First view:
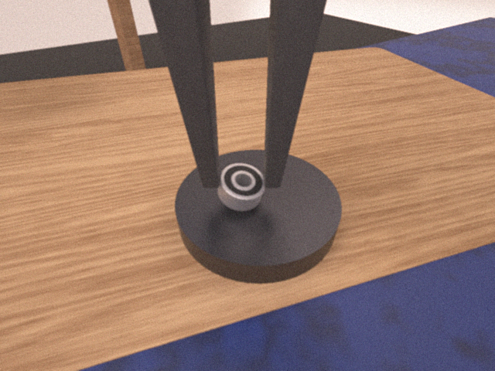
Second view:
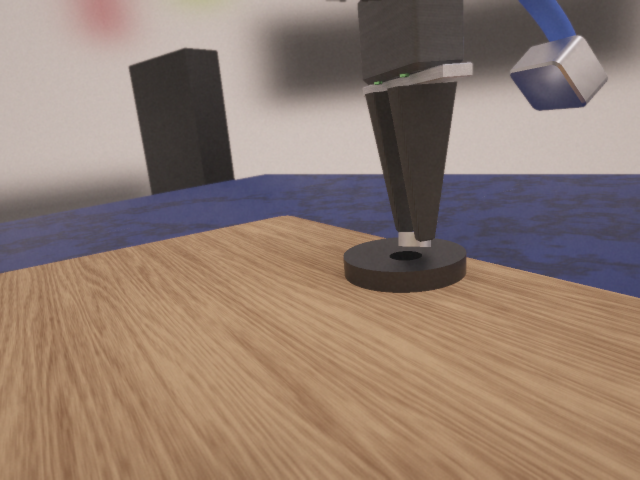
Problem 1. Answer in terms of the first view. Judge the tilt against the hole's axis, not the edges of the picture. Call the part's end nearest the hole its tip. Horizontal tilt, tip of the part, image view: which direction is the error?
Left
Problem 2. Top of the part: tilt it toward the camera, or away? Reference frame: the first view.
Away
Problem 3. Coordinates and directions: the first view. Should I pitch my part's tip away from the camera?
No.
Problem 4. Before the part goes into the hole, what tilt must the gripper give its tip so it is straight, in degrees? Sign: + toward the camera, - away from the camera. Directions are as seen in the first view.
+11°
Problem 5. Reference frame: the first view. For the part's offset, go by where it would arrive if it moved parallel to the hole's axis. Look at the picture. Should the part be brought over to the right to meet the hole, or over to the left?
right
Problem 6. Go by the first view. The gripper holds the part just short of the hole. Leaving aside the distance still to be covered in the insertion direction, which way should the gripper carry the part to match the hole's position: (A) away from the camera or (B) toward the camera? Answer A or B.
A
